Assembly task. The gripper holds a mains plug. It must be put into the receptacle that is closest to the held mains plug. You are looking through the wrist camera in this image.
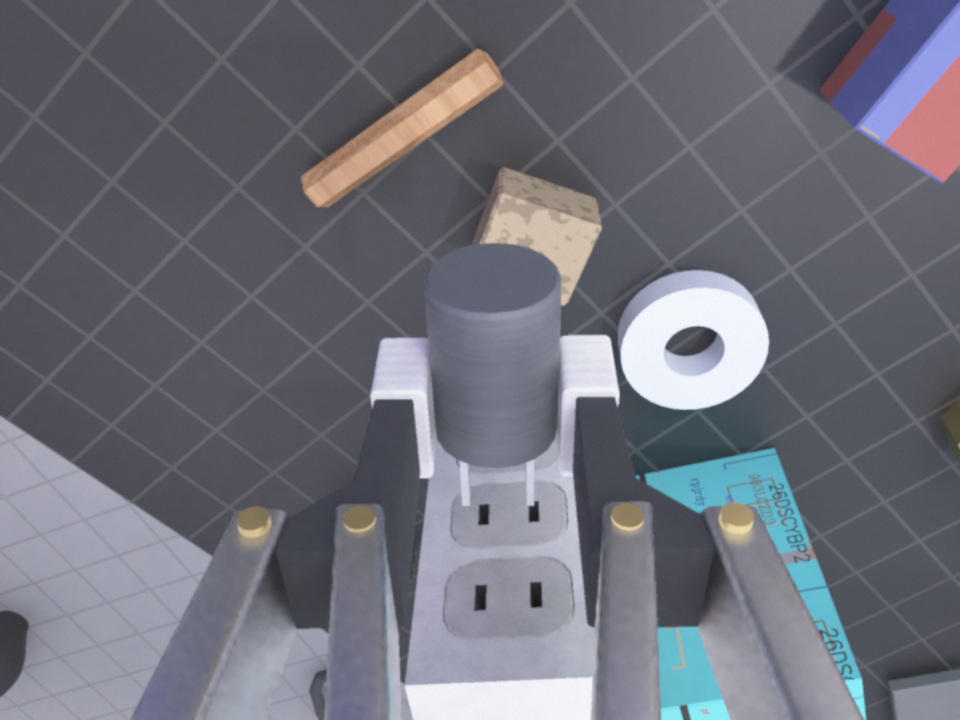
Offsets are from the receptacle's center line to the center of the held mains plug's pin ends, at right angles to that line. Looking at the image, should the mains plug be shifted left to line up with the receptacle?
Yes

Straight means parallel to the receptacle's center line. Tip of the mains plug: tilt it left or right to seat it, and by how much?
Right by 4°

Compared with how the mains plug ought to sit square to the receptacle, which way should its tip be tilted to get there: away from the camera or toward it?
Toward it

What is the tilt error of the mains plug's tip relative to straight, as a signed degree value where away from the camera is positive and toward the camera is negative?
+4°

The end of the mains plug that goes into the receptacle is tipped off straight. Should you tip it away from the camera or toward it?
toward

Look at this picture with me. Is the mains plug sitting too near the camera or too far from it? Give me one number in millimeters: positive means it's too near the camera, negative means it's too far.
+4.8 mm
